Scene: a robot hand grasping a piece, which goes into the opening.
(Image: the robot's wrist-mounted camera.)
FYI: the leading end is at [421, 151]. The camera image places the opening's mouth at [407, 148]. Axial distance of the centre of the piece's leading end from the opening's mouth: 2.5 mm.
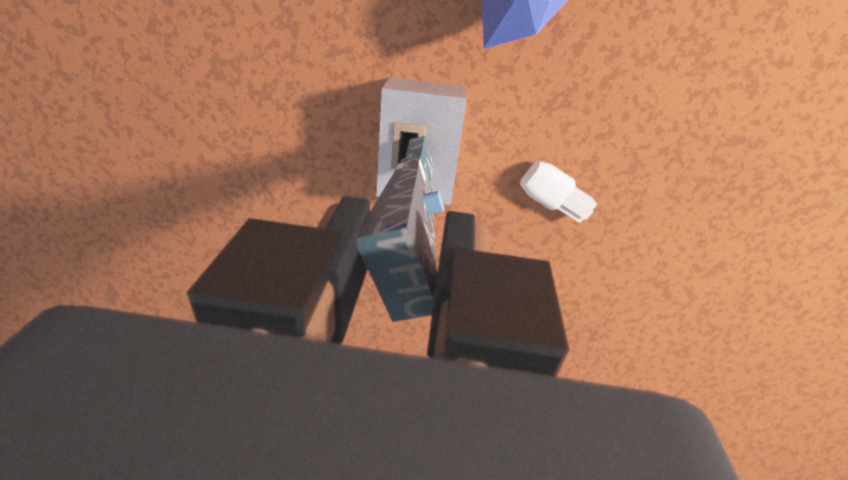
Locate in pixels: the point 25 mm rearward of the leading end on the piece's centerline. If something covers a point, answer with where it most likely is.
[416, 180]
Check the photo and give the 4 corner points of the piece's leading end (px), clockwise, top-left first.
[410, 139], [424, 135], [432, 162], [419, 165]
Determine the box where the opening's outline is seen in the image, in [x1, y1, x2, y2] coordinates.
[398, 132, 417, 164]
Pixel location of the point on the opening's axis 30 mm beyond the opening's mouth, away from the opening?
[400, 176]
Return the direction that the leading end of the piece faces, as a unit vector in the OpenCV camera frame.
[0.07, -0.57, 0.82]
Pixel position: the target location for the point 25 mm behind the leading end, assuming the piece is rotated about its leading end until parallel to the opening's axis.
[418, 174]
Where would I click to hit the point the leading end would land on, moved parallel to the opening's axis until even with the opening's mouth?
[422, 149]
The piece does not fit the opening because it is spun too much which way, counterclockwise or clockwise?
counterclockwise
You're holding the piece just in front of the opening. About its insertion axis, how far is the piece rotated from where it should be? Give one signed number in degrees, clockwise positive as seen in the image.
-22°
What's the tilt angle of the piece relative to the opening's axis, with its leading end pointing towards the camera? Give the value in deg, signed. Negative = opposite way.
5
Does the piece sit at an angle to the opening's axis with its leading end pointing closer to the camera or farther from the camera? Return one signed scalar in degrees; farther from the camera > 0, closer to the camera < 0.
-5
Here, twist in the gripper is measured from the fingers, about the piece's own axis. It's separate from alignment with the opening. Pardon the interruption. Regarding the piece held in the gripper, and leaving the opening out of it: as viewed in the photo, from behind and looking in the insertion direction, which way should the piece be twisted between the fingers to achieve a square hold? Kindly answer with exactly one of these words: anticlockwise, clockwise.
clockwise
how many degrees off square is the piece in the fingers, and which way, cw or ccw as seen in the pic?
22° ccw
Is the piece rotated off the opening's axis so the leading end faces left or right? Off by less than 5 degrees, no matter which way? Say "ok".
ok
